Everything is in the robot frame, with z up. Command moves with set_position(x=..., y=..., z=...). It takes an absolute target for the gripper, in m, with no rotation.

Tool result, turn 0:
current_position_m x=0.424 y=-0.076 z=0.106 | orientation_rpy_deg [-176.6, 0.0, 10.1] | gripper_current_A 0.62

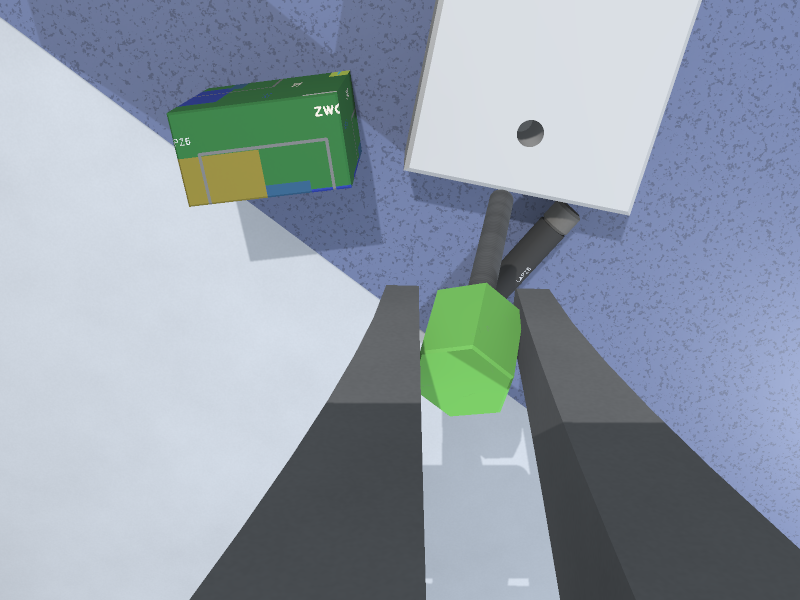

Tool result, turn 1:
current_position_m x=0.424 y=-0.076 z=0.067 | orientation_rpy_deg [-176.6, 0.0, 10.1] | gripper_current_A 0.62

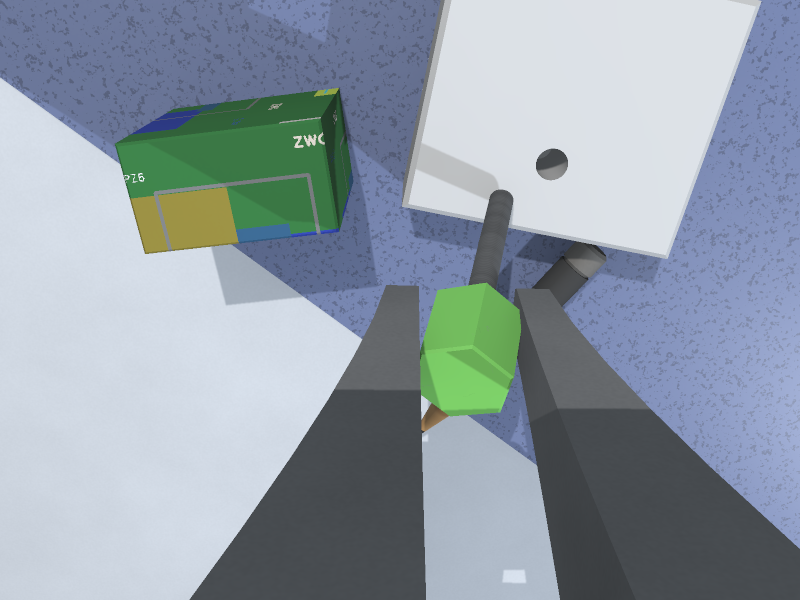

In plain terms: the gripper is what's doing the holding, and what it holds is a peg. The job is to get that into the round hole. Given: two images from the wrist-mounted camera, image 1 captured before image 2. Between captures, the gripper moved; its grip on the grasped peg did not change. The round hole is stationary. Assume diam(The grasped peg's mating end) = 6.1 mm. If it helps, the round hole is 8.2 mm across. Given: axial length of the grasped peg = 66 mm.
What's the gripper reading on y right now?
-0.076 m
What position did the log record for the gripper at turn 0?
x=0.424 y=-0.076 z=0.106
